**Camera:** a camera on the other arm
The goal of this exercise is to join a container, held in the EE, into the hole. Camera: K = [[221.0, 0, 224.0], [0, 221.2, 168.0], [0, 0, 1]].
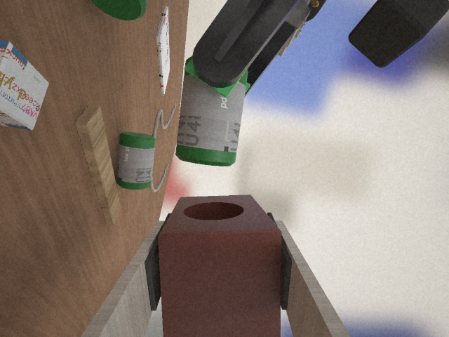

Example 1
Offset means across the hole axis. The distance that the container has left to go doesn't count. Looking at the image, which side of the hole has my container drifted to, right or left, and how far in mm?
Left, 4 mm
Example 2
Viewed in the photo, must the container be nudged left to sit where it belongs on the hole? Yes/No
No
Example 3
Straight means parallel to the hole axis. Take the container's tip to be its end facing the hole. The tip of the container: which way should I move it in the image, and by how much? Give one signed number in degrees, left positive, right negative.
-9°
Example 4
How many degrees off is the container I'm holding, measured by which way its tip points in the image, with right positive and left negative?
-9°
